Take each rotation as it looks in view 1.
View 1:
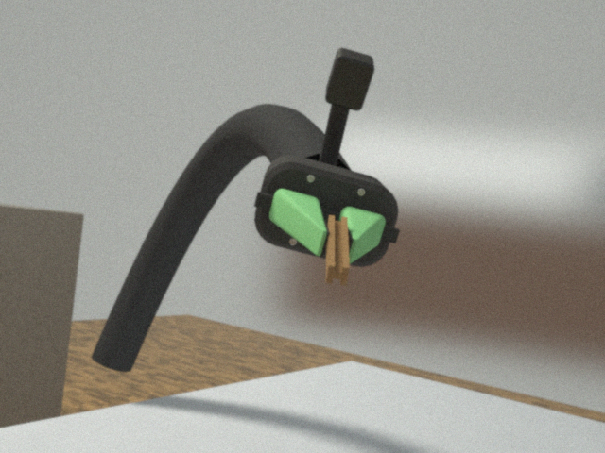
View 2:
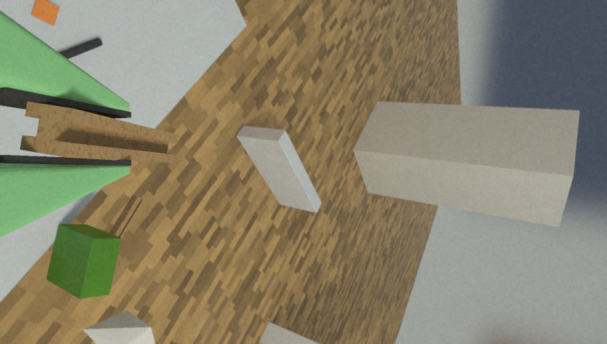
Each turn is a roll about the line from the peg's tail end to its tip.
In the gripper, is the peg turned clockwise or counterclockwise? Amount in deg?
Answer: 9° counterclockwise
